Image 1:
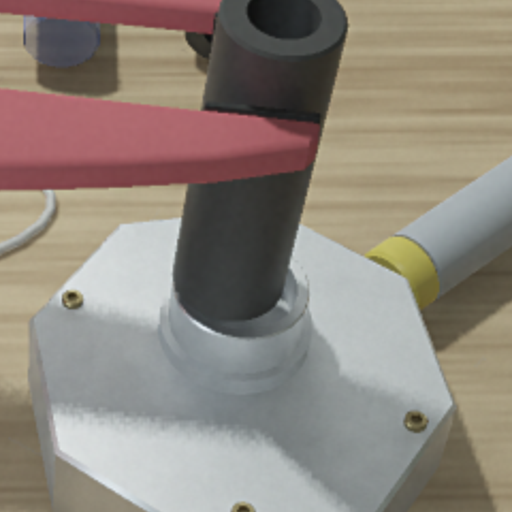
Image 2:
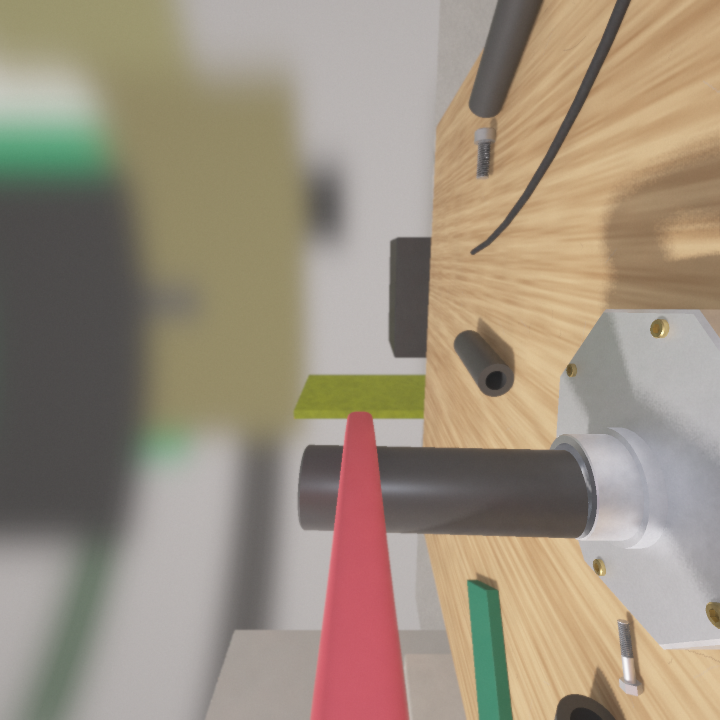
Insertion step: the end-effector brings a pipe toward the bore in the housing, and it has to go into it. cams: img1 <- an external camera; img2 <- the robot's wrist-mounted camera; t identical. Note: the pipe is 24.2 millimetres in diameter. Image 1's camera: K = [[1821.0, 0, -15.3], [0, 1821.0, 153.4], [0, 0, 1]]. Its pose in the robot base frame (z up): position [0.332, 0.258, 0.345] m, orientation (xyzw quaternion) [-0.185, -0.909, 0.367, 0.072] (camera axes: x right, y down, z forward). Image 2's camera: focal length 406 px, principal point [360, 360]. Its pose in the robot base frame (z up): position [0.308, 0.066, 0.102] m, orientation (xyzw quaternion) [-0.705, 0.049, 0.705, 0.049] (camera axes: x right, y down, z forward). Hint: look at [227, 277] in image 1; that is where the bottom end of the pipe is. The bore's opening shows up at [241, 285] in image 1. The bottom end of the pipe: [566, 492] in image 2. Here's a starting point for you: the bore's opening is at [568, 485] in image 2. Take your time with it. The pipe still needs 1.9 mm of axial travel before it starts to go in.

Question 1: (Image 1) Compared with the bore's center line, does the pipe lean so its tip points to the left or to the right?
left
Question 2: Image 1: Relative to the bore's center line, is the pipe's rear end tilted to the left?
no
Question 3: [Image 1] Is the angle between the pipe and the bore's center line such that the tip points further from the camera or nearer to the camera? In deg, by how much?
1 degree nearer
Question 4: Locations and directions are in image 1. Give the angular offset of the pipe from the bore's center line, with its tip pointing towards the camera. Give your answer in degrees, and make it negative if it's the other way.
1
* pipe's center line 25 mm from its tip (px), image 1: [244, 199]
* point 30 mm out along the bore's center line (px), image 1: [255, 191]
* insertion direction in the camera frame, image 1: [0.01, 0.69, 0.72]
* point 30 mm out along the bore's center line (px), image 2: [466, 485]
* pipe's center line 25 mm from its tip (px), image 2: [478, 490]
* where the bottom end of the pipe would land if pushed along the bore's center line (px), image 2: [573, 492]
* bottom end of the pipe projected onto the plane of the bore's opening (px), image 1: [227, 283]
